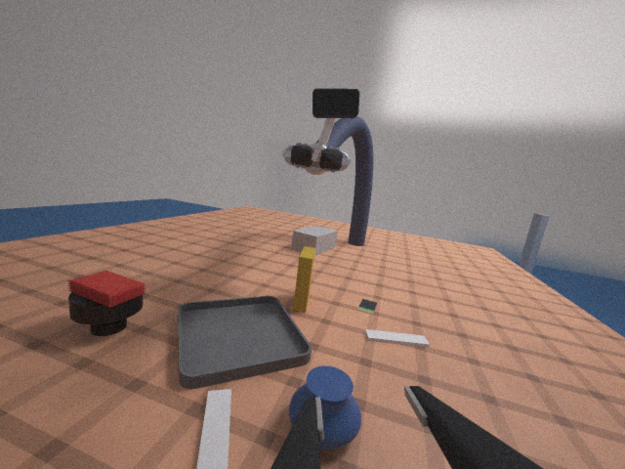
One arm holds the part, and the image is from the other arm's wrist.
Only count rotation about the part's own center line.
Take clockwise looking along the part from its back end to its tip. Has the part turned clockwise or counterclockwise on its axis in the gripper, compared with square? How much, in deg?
17° counterclockwise

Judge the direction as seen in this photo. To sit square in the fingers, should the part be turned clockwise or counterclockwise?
counterclockwise
